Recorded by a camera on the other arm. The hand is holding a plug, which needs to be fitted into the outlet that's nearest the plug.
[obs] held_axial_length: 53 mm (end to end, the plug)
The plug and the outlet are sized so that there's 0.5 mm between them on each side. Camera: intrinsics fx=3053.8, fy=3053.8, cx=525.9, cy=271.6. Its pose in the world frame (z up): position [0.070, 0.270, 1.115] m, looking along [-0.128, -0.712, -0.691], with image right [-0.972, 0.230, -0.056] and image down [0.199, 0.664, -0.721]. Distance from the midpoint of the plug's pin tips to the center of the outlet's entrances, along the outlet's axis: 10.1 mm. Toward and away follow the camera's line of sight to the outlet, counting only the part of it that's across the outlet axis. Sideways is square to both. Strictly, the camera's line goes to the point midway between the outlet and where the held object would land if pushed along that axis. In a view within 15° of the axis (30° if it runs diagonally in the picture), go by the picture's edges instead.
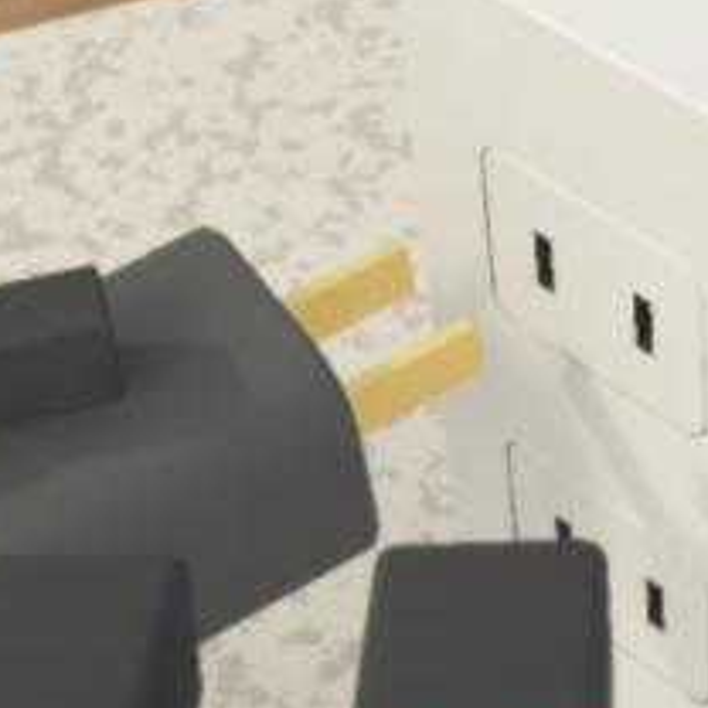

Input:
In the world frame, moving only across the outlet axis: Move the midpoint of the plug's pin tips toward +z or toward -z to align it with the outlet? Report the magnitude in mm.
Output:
0.2 mm -z

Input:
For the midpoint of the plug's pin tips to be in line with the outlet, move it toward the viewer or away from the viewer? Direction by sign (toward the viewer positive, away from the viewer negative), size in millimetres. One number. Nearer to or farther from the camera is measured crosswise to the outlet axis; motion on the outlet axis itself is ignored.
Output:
5.7

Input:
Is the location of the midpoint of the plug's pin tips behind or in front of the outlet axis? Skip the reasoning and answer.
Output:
behind

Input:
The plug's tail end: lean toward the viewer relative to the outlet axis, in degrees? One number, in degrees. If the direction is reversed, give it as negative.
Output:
-12

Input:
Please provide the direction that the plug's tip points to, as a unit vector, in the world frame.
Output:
[-0.95, -0.32, 0.07]

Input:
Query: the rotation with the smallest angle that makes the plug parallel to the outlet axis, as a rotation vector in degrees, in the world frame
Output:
[2, -4, 14]

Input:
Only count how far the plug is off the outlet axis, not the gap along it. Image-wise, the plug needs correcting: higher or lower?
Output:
Lower

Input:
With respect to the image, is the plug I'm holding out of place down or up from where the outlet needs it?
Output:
up

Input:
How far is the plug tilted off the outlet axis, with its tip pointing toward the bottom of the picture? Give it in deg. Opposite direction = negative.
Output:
8

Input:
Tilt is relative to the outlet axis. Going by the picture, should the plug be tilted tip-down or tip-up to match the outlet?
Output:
tip-up

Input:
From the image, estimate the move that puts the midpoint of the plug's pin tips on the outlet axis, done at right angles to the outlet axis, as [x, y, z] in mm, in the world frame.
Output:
[-5.2, 8.1, -0.2]

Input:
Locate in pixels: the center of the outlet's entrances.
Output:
(593, 293)

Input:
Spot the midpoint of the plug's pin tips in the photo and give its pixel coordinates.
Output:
(443, 302)

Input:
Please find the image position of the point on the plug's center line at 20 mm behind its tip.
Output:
(258, 401)

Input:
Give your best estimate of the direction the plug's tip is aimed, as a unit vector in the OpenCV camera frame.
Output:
[0.84, -0.45, 0.30]

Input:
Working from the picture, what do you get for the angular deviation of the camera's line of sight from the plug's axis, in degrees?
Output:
74

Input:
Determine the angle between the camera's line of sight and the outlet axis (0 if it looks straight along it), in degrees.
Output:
60

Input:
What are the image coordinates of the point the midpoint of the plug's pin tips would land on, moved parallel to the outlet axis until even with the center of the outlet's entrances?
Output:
(519, 245)

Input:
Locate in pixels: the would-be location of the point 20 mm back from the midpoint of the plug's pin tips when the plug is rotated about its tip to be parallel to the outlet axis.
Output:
(286, 419)
